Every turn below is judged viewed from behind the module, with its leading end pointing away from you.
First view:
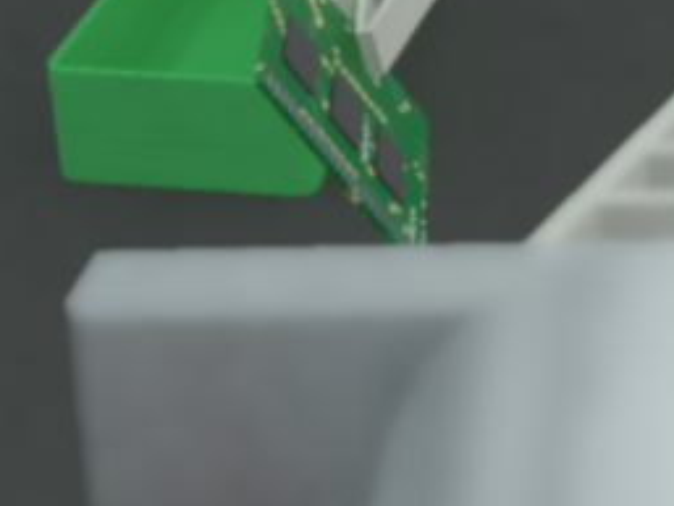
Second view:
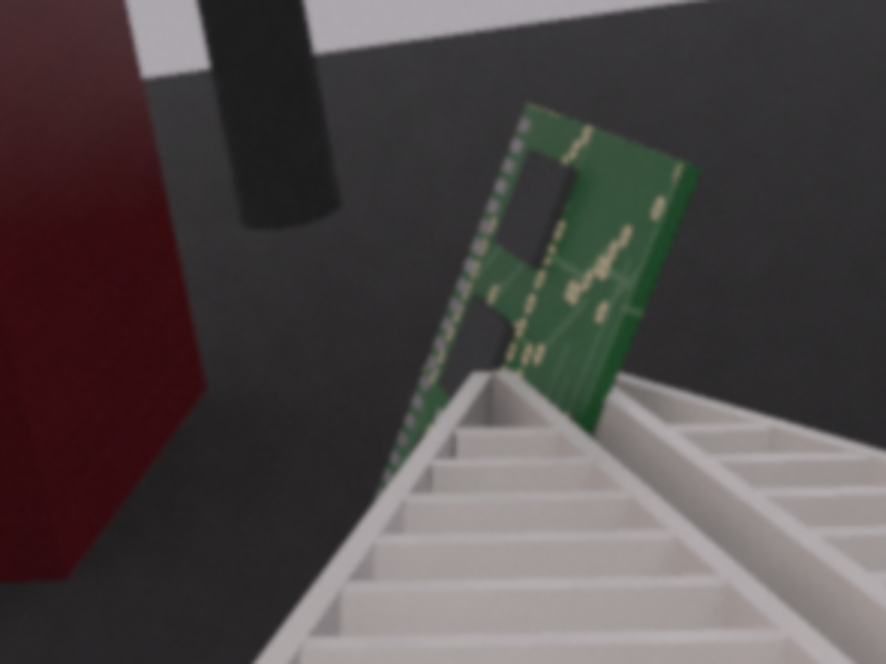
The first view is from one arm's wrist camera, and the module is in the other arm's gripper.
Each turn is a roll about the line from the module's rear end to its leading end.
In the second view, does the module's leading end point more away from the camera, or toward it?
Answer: Away

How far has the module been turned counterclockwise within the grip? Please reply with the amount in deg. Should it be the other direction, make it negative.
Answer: -19
